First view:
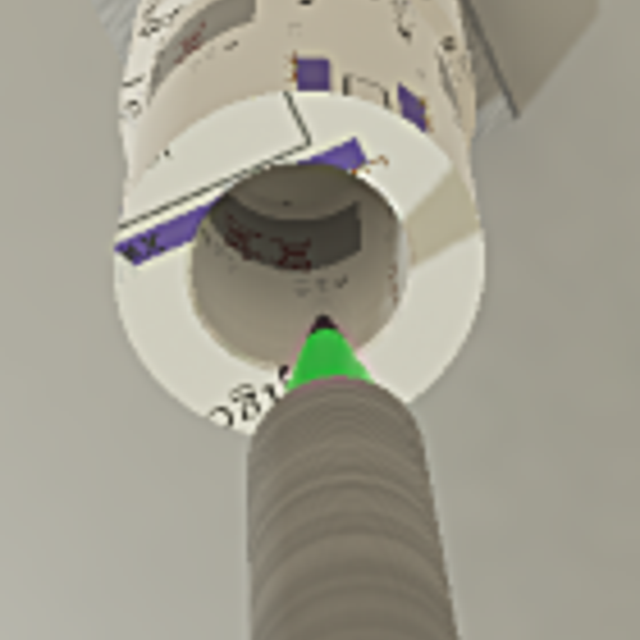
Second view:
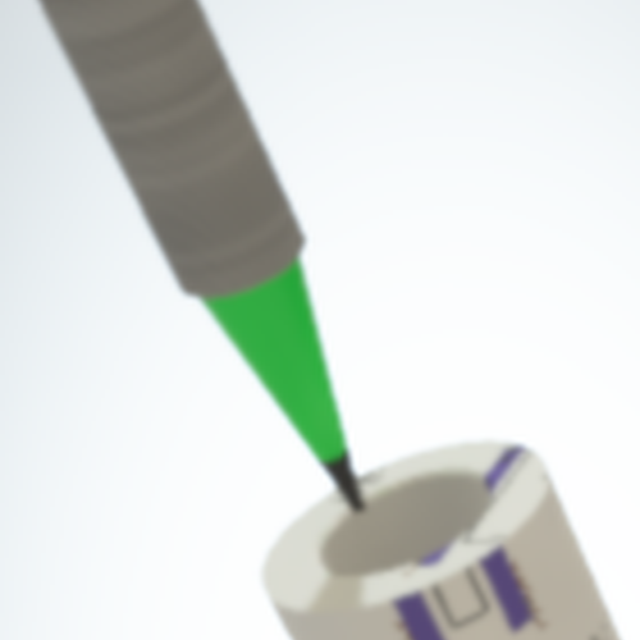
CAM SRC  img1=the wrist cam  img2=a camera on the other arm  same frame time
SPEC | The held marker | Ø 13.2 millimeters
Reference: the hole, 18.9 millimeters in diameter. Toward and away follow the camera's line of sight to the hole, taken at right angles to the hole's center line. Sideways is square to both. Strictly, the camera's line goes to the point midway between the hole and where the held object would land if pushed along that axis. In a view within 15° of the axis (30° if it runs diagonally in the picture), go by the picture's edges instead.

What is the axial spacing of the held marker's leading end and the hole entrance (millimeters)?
2.0
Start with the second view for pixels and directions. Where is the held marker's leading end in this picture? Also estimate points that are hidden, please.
(358, 509)
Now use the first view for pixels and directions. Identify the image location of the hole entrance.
(300, 267)
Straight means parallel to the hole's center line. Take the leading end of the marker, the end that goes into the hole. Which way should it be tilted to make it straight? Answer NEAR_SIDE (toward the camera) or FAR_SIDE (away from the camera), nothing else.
NEAR_SIDE
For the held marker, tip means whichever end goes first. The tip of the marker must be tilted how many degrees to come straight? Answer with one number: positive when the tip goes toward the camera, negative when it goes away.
+4°
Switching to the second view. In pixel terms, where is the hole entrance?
(403, 521)
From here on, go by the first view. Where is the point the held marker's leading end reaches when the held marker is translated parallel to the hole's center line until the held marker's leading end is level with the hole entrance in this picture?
(322, 312)
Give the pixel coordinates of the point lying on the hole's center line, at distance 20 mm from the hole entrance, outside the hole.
(301, 368)
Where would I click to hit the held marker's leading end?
(322, 321)
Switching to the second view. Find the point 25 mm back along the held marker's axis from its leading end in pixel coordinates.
(261, 301)
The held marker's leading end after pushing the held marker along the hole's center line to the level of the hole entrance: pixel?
(366, 525)
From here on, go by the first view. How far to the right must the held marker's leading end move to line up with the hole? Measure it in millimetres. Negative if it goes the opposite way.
-1.8
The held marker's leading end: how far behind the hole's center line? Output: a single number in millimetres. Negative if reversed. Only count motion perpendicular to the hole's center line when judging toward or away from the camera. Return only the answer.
4.2
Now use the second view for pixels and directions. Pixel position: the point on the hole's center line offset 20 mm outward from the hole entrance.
(323, 352)
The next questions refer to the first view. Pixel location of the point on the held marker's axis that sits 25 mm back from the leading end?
(333, 437)
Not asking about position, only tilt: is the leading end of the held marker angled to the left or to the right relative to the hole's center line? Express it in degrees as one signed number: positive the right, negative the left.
-1
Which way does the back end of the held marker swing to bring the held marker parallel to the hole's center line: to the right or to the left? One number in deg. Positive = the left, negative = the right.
1
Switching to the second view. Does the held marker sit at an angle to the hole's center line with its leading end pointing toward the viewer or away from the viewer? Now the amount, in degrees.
4 degrees away
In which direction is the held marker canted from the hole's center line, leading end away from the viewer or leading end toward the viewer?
away
